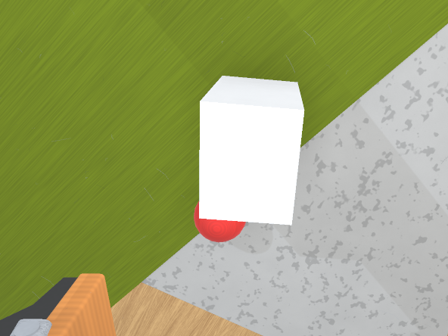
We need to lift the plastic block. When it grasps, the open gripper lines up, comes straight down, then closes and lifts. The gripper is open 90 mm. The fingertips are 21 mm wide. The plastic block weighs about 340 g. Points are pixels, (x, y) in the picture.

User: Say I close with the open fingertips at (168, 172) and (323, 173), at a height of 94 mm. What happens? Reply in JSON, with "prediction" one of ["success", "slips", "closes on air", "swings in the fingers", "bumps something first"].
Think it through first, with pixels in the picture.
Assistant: Way in: clear.
Between the pads: nothing. They close 3 mm short of it.
Answer: {"prediction": "closes on air"}
